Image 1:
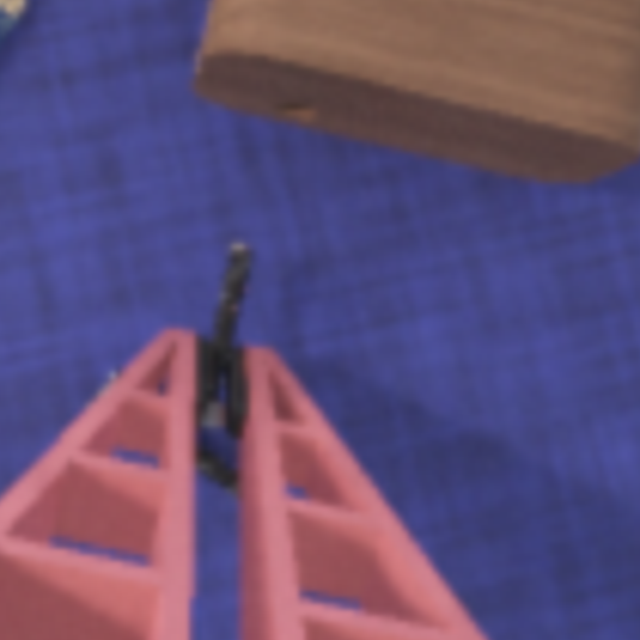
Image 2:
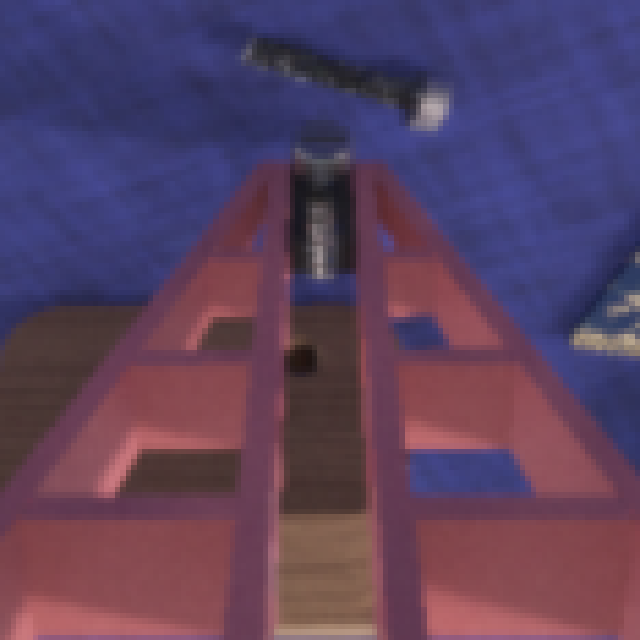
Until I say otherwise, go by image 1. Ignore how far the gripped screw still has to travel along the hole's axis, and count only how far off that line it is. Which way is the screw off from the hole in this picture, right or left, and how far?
Left, 3.1 mm
